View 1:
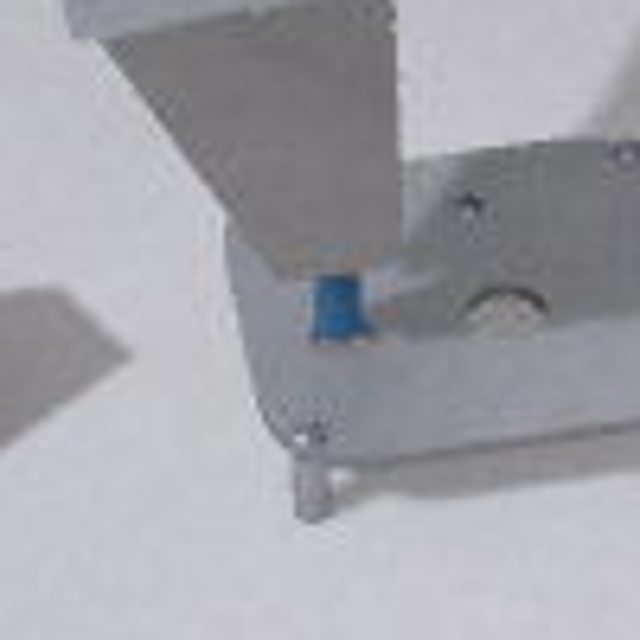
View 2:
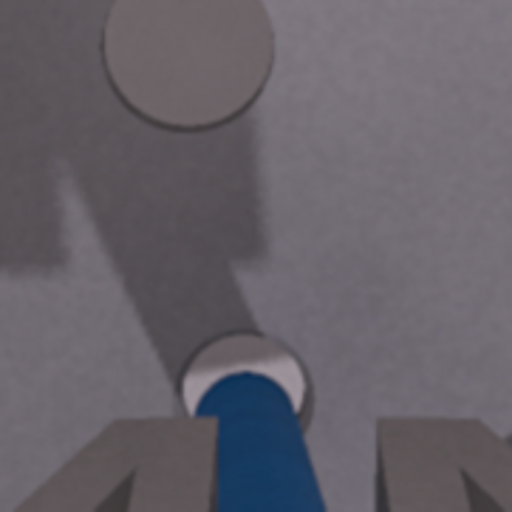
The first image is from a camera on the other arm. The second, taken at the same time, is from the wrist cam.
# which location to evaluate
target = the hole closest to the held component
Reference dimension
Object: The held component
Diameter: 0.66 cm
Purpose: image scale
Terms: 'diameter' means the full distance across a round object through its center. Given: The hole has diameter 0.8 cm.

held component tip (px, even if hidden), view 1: (337, 328)
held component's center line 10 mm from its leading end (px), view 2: (258, 487)
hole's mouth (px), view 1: (342, 335)
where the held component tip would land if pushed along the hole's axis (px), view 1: (337, 336)
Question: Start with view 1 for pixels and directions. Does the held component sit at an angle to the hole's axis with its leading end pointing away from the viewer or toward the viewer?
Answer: away
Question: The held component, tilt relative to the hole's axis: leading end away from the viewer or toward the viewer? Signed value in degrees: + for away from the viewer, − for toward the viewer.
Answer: 4
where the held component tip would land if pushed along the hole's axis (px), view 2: (243, 410)
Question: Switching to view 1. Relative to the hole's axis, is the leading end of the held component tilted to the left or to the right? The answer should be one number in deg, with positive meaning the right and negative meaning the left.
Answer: -2
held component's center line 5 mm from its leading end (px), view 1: (337, 303)
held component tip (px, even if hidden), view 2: (243, 420)
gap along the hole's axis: 2 mm
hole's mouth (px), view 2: (243, 400)
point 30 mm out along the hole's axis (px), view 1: (336, 169)
